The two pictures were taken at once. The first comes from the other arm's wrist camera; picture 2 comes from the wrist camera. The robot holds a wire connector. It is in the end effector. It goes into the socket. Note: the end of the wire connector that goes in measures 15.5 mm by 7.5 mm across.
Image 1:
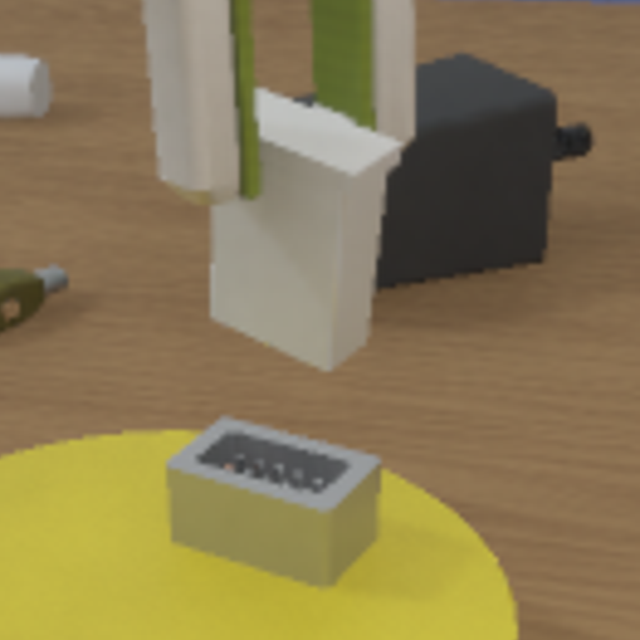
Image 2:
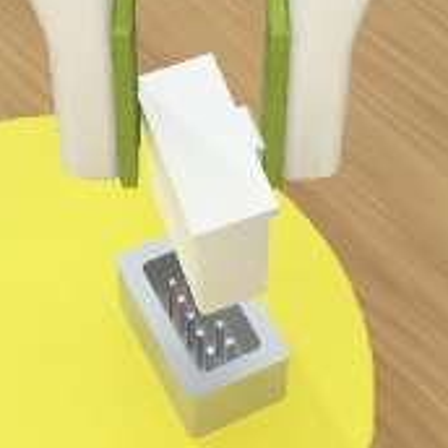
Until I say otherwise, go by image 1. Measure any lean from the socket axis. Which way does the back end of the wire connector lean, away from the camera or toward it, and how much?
Toward the camera, 9 degrees.

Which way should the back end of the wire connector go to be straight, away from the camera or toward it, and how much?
Away from the camera, 9 degrees.

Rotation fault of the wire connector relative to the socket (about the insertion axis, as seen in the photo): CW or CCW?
CW

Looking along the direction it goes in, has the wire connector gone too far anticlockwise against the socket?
No

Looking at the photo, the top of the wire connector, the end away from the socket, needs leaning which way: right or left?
left

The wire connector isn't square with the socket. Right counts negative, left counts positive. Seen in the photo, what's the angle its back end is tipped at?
-4°

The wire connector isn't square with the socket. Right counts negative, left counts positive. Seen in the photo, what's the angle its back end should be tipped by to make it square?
4°

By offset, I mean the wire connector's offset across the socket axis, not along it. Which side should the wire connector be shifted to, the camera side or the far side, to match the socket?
The far side, 1 mm.

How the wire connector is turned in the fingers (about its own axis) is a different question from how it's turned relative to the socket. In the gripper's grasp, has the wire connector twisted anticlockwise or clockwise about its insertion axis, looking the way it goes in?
Anticlockwise

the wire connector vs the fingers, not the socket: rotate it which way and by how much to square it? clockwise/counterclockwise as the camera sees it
clockwise, 20°

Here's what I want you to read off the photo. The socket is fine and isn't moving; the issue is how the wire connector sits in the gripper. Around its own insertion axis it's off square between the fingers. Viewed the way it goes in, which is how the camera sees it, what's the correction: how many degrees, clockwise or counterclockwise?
20 degrees clockwise

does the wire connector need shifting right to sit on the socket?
no
